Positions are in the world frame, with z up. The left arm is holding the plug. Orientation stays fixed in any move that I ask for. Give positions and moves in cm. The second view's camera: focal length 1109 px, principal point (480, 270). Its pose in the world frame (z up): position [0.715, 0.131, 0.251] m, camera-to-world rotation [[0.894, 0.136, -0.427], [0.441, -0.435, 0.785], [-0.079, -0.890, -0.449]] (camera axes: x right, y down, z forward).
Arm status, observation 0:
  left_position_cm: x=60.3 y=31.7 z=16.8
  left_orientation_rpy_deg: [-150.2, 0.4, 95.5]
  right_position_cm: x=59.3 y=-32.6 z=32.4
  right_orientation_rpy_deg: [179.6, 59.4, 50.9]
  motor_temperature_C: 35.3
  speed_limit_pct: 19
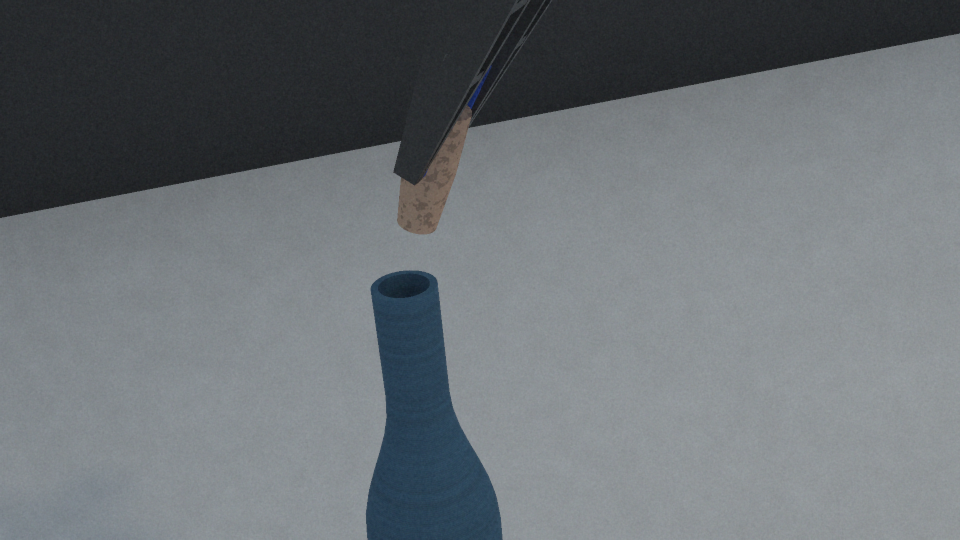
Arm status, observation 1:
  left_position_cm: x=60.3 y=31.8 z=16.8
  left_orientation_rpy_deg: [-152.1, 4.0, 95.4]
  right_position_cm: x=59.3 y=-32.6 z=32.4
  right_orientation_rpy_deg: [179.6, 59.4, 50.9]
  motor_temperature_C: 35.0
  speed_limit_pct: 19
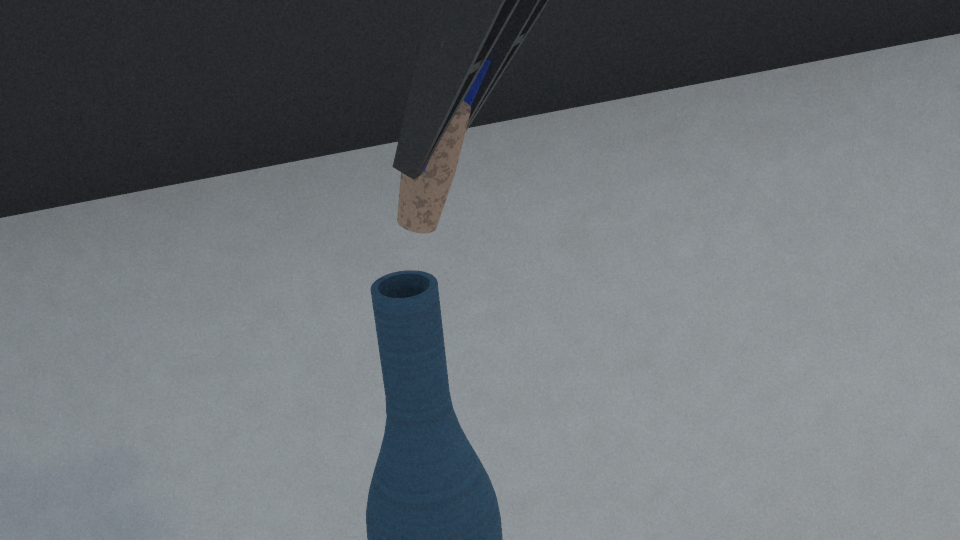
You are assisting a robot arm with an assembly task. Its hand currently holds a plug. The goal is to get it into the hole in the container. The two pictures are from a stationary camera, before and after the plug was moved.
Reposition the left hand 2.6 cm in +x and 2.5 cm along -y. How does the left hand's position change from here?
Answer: x=2.6 y=-2.5 z=0.0
